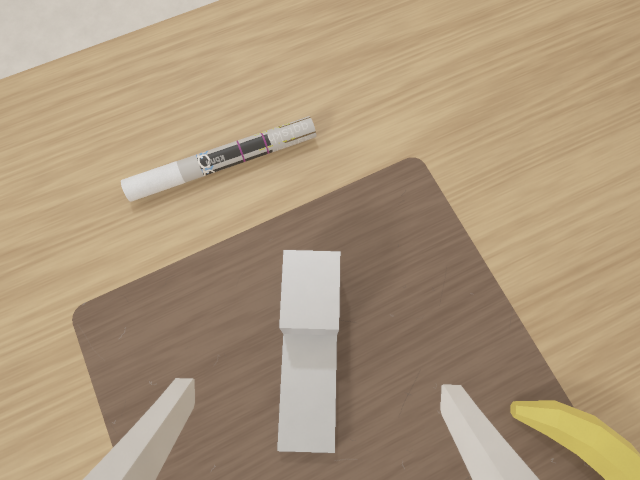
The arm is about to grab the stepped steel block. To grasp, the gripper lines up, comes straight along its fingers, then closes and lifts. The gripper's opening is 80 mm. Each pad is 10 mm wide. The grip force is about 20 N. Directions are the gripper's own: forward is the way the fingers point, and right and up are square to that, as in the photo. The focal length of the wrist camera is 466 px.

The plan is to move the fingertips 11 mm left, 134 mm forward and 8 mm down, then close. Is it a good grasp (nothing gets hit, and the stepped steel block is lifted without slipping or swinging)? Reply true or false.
true

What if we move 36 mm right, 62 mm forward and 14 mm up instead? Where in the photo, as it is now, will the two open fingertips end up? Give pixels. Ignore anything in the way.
(310, 302) and (487, 306)

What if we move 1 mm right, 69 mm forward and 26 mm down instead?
(237, 377) and (404, 381)

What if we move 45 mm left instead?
(57, 387) and (302, 393)

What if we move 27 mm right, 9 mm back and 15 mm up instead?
(274, 360) and (539, 366)

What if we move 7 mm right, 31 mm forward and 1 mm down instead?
(235, 358) and (439, 362)
